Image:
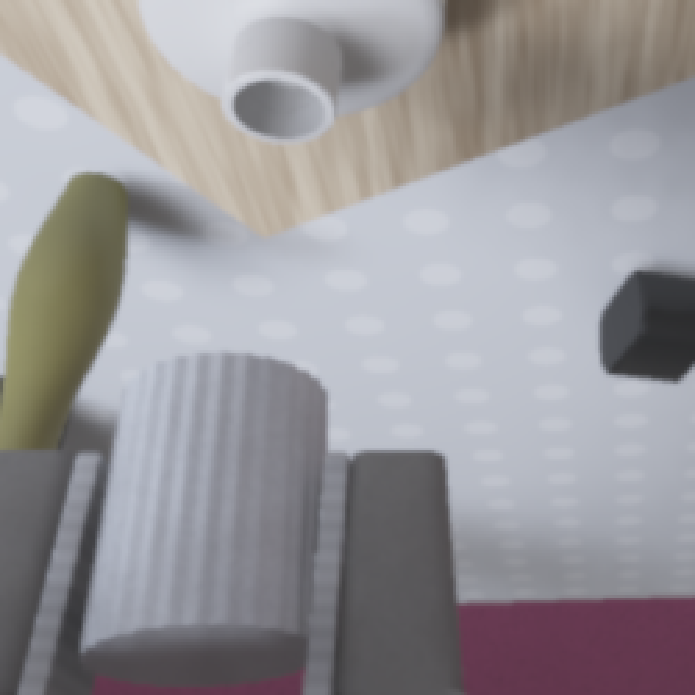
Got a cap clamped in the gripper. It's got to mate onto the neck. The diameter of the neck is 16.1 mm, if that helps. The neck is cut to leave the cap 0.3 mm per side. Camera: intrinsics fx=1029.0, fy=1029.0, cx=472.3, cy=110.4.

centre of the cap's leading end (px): [227, 400]
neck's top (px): [279, 110]
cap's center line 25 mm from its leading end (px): [204, 643]
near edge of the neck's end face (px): [285, 73]
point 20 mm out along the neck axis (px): [260, 229]
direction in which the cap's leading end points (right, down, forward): [-0.07, -0.75, 0.66]
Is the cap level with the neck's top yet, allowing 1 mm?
no
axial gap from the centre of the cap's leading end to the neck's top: 45 mm
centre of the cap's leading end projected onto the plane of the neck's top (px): [275, 97]
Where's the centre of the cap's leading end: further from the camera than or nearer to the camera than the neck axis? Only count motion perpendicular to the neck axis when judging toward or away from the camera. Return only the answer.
nearer
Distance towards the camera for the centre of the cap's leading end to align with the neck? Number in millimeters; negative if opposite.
-3
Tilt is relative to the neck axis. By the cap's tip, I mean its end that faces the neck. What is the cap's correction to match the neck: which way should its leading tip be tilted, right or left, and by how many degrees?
Right, 4 degrees
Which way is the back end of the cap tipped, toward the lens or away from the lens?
Toward the lens
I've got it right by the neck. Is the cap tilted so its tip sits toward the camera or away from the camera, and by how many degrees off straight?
Tip away from the camera, 2°
